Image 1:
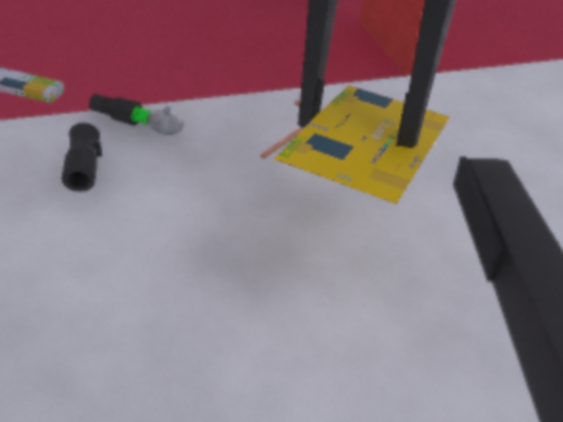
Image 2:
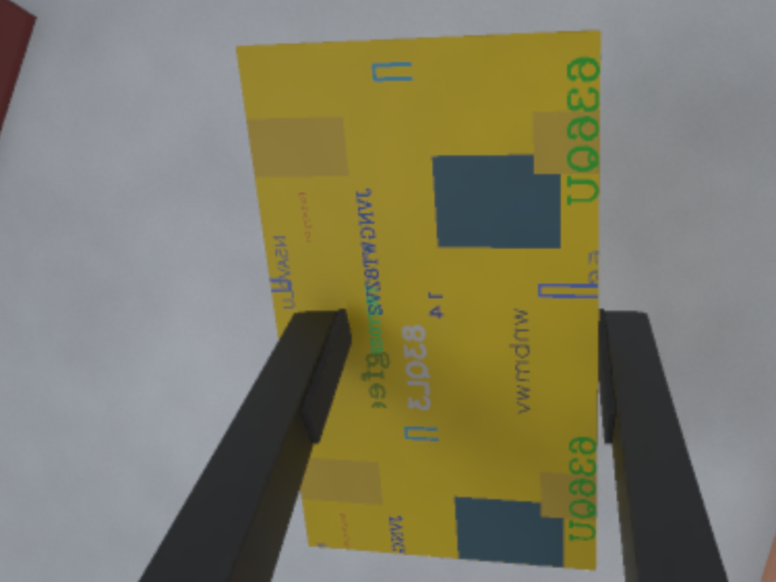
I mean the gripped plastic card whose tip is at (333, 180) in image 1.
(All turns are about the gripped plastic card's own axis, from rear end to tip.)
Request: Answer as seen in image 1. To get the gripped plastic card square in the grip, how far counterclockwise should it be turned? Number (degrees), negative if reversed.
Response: +9

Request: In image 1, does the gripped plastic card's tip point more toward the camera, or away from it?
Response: toward
